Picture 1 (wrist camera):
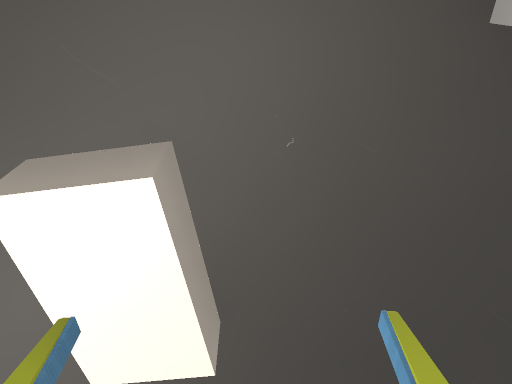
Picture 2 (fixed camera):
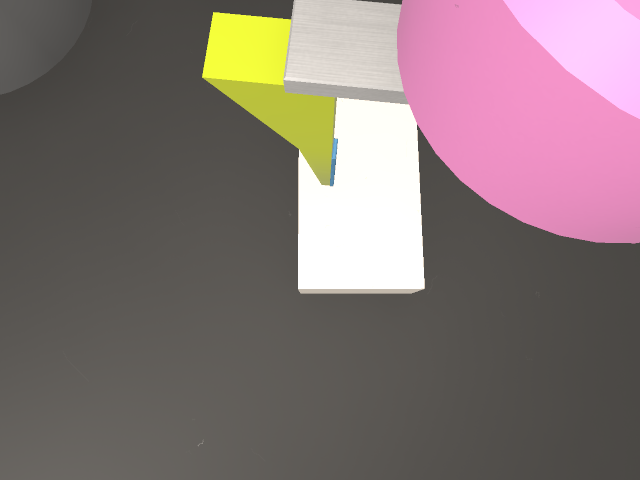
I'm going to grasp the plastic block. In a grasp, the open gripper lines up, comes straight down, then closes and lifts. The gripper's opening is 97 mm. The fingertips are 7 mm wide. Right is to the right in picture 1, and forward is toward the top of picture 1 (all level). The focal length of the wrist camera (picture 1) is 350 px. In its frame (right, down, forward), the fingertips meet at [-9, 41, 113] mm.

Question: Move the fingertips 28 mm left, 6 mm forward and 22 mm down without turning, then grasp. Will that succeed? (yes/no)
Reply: yes

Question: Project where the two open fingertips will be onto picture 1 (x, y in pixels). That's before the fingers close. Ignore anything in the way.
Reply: [25, 262] and [288, 256]

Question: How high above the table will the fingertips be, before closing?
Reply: 10 mm
